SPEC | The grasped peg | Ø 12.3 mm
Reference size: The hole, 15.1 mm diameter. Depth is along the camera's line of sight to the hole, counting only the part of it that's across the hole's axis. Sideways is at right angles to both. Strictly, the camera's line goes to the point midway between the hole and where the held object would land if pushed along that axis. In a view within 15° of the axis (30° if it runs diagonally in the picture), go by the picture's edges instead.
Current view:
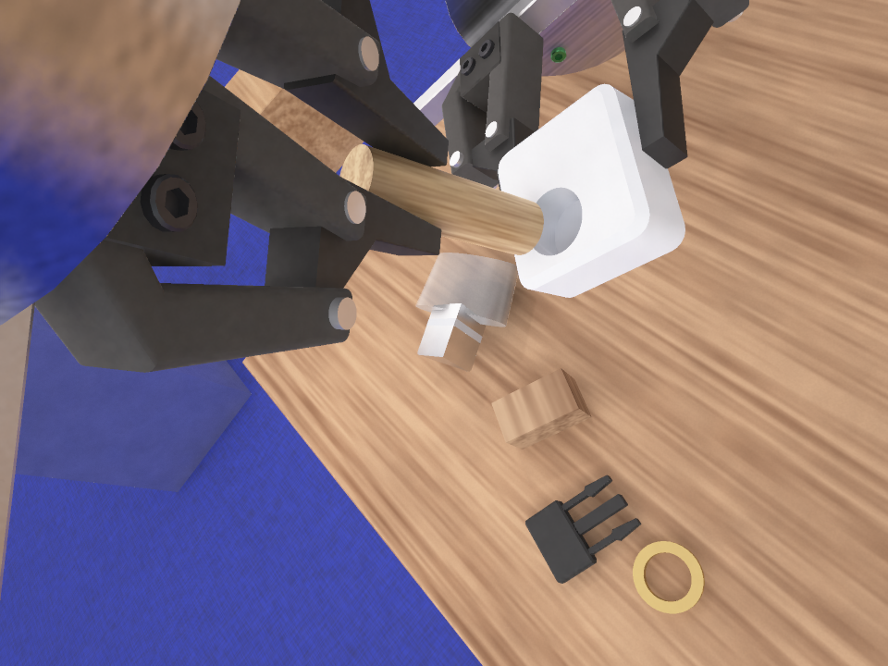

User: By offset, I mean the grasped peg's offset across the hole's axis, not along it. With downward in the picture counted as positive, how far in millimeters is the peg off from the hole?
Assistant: +3.3 mm

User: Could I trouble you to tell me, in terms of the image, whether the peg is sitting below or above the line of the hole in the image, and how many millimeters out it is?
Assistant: Below, 3.3 mm

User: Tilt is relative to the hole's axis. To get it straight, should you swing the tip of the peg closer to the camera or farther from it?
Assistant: farther

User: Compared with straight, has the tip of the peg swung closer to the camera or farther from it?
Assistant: closer

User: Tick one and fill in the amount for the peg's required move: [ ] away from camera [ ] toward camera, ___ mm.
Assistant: Toward camera, 5.3 mm

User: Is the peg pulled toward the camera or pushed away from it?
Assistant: pushed
